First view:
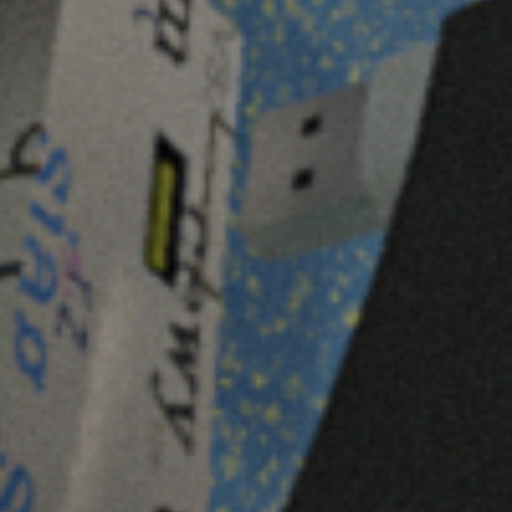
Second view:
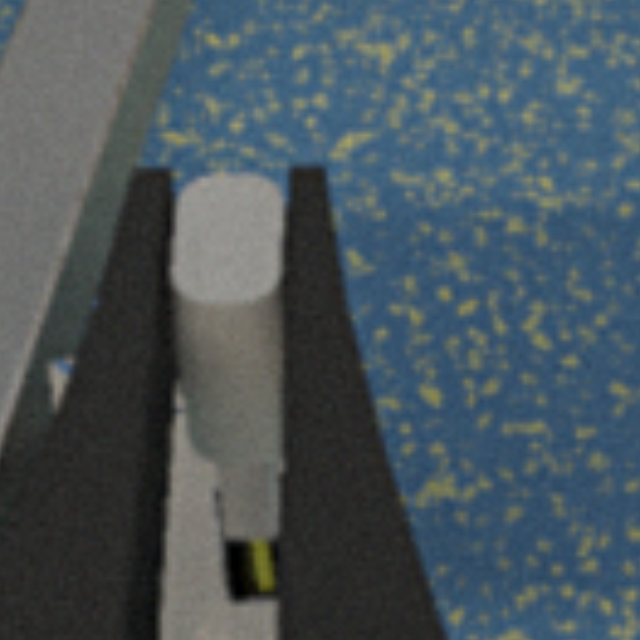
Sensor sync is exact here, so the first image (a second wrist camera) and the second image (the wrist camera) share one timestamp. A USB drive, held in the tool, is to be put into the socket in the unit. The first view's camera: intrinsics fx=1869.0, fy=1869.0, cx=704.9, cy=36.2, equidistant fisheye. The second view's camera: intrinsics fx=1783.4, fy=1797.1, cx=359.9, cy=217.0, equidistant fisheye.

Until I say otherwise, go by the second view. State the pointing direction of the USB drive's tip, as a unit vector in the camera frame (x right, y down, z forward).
[0.01, 0.69, 0.72]
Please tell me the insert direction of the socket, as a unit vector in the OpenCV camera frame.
[-0.07, 0.70, 0.71]
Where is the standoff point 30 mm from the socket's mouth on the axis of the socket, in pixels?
(258, 323)
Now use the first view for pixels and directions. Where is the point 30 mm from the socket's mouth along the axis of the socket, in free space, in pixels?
(509, 129)
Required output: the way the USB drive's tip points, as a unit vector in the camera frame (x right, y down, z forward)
[-0.92, 0.27, 0.27]
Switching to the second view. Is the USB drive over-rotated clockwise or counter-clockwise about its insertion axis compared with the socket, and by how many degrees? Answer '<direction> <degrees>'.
clockwise 9
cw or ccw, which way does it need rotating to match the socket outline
ccw
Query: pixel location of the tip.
(252, 483)
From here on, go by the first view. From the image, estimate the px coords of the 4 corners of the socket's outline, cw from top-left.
(156, 126), (188, 158), (175, 293), (141, 264)
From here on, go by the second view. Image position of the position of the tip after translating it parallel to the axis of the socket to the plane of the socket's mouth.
(250, 540)
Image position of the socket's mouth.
(250, 540)
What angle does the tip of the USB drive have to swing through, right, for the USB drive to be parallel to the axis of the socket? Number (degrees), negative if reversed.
-5
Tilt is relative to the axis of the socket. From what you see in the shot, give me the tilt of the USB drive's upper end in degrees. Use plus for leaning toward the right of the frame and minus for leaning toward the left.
-5°
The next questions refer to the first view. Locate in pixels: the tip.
(261, 187)
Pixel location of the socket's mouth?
(165, 209)
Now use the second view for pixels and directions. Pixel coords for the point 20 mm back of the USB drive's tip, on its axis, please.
(237, 334)
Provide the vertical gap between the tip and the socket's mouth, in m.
0.0089
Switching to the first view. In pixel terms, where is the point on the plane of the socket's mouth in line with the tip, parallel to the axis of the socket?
(165, 209)
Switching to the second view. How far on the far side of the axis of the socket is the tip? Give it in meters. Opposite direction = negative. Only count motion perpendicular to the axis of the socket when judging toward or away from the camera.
0.0000
